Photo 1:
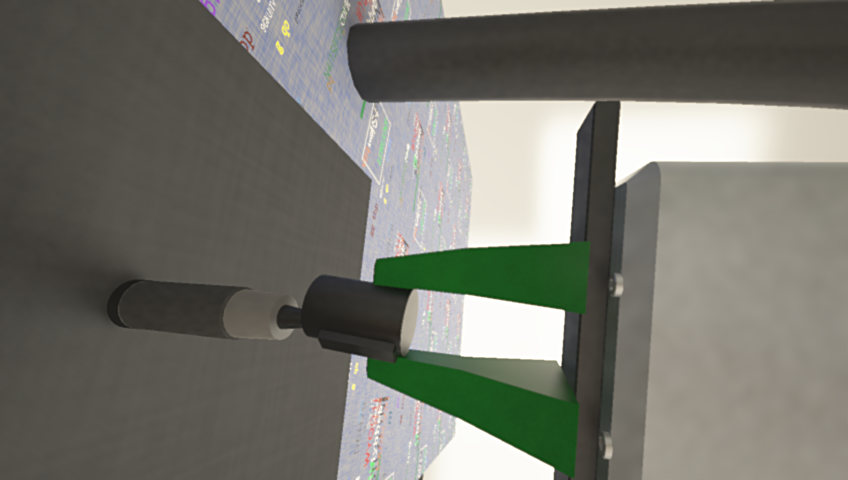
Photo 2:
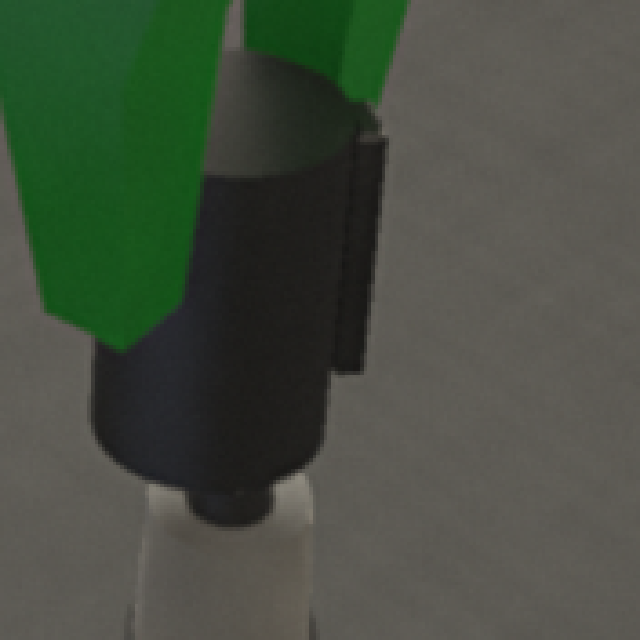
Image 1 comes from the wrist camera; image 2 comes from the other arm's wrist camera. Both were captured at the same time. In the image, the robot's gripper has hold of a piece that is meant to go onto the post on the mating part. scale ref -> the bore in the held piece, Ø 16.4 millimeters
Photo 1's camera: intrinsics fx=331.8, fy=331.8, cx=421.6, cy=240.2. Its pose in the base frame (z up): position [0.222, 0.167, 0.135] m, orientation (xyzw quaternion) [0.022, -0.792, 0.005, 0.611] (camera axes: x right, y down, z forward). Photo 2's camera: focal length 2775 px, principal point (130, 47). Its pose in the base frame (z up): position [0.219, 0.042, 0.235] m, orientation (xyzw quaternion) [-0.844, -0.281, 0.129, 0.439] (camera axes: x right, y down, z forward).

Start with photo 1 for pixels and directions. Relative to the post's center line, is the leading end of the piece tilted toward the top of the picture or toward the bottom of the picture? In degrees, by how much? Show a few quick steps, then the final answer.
Leading end at (318, 305)
30 mm back along its center line: (410, 321)
If it were straight, that would be at (409, 312)
The difference has a component of 9.3 px toward the bottom of the picture
At about 3.51 px/mm, that's 9.3 / 3.51 = 2.6 mm
Its back end leans asin(2.6 / 30) = 5° that way, so its leading end points toward the top of the picture
Answer: up, 5 deg
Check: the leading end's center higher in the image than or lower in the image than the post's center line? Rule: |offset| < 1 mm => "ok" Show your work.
Leading end at (318, 305), post at (314, 319)
Gap along the axis ≈ 1.2 mm
Pushed straight on, it lands at (314, 304)
Its miss has a component of 14.7 px toward the top of the picture
Scale that way ≈ 3.28 px/mm
Offset = 14.7 / 3.28 = 4.5 mm
Answer: higher
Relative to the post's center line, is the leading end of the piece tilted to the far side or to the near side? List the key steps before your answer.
If it were straight, the piece would be seen about 59° from end-on
It's seen about 63° from end-on
Its back end leans 63 - 59 = 4° to the far side, so its leading end points to the near side
Answer: near side
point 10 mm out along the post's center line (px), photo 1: (343, 322)
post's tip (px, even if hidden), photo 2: (236, 403)
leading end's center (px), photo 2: (207, 423)
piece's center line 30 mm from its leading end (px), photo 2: (230, 109)
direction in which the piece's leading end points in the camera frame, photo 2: [-0.05, 0.87, 0.48]
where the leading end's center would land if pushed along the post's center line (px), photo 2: (206, 433)
